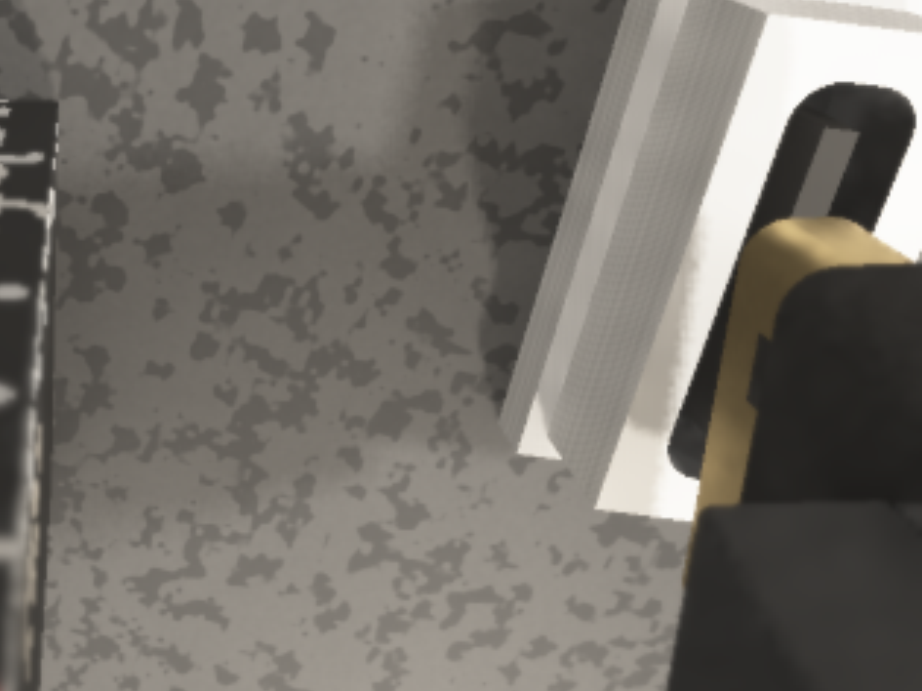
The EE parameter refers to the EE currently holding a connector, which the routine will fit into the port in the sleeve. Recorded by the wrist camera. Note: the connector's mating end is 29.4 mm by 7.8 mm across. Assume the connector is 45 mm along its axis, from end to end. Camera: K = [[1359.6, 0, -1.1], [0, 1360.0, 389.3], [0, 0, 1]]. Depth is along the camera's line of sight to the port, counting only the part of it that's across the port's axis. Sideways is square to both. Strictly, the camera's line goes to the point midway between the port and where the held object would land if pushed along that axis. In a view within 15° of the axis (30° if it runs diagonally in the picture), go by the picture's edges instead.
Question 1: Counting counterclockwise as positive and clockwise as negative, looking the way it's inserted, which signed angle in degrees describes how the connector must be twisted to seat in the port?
-10°
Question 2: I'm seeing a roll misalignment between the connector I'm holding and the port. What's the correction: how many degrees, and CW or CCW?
10° CW
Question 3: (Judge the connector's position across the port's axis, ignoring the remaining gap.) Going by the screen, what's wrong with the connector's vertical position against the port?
It's low
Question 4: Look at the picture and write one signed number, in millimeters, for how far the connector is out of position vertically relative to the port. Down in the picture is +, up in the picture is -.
+6.8 mm
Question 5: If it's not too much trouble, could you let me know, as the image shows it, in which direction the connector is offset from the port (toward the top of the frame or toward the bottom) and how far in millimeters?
Toward the bottom of the frame, 6.8 mm
